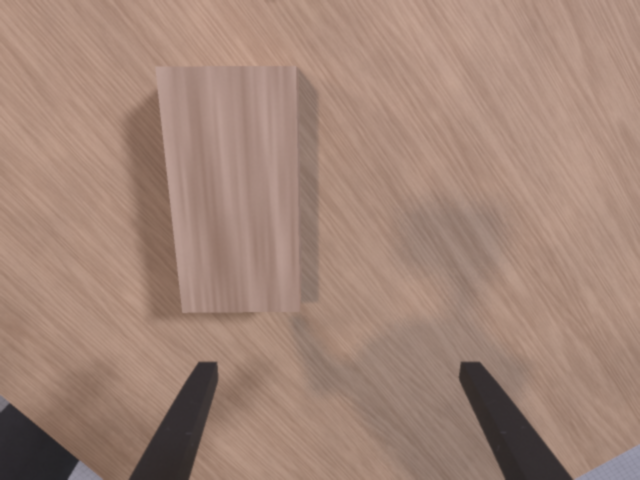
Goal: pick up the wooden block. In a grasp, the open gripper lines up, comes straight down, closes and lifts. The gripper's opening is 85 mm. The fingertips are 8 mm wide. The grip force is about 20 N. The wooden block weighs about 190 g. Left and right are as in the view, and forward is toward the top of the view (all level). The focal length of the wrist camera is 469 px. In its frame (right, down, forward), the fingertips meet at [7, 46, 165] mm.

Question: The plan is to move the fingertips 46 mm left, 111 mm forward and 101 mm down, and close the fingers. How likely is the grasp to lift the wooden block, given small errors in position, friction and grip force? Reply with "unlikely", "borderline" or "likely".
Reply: unlikely

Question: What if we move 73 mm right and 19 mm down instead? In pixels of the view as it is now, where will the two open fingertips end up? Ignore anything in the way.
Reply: [414, 339] and [629, 338]

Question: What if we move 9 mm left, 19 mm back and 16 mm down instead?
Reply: [207, 388] and [421, 387]

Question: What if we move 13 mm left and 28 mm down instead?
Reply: [199, 328] and [407, 328]

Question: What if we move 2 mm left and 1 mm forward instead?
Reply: [211, 368] and [453, 367]
